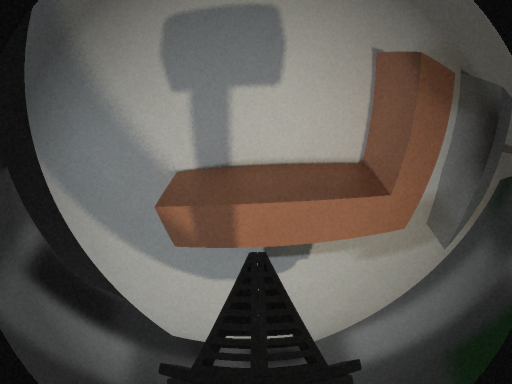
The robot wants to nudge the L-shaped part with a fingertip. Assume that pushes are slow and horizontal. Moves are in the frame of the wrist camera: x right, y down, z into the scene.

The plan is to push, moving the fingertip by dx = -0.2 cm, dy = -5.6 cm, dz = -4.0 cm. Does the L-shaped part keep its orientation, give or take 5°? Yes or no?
No

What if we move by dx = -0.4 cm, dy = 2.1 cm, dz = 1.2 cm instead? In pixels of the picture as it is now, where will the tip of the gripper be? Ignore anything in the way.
(252, 279)
